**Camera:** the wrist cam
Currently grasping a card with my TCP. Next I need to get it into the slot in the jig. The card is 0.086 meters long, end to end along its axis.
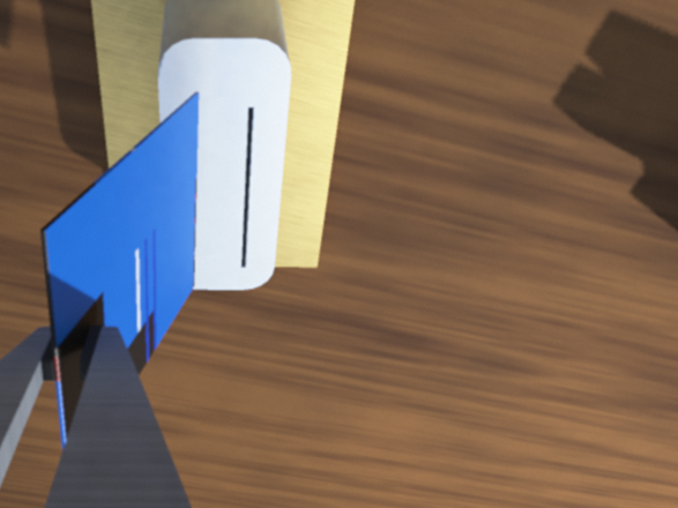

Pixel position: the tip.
(195, 195)

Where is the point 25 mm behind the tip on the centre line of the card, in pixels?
(165, 233)

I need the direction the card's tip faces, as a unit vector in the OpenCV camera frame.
[0.27, -0.53, 0.81]

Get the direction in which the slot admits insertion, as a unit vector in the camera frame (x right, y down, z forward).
[0.00, -0.72, 0.69]

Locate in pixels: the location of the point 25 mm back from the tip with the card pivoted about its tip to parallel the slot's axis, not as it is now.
(194, 255)

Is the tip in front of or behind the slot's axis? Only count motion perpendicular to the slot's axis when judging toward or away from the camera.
in front

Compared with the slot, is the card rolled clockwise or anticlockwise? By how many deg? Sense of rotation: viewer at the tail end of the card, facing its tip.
anticlockwise, 0.2°

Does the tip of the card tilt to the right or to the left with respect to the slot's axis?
right

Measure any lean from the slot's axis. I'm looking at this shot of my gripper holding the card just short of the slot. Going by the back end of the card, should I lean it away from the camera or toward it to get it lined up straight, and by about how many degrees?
Away from the camera, 13.8°

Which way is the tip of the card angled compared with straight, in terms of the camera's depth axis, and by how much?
Away from the camera, 13.8°

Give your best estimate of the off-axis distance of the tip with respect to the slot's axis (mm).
17.7 mm
